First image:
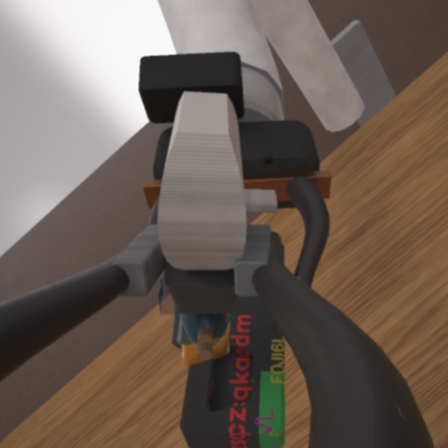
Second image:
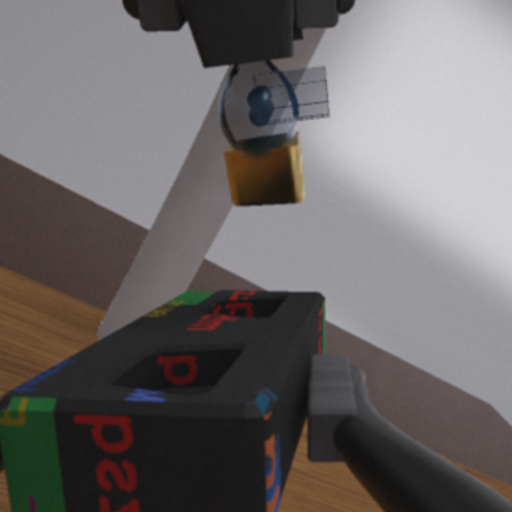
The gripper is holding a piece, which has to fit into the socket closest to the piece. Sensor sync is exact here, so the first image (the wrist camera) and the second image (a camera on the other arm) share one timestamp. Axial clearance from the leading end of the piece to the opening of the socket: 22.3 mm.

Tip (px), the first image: (206, 334)
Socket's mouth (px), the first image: (231, 374)
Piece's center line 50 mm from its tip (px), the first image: (205, 195)
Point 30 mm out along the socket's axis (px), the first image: (223, 325)
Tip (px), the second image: (270, 194)
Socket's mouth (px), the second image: (244, 304)
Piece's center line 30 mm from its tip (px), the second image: (246, 21)
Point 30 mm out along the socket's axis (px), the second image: (239, 153)
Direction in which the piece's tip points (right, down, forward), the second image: [0.11, 0.89, 0.45]
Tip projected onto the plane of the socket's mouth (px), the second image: (272, 306)
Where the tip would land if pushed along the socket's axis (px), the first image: (214, 369)

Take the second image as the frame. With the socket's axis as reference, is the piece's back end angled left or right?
Left

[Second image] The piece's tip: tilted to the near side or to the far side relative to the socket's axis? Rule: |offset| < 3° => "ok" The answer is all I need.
Far side

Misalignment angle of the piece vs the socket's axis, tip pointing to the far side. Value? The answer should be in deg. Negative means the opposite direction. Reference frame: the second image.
9

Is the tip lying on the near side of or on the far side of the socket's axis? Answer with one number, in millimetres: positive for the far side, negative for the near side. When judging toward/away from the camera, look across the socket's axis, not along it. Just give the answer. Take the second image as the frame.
-3.0

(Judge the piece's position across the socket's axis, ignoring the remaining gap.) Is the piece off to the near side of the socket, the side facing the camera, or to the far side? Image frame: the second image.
near

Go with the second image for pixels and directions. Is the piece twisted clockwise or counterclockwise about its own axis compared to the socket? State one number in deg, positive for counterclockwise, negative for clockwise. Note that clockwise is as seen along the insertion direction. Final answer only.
6

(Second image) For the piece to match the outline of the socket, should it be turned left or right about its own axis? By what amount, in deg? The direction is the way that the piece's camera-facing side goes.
Left, 6°

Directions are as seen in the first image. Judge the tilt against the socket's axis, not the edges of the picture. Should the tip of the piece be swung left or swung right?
It should be swung right.

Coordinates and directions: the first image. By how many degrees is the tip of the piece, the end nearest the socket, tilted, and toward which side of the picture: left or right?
8° to the left
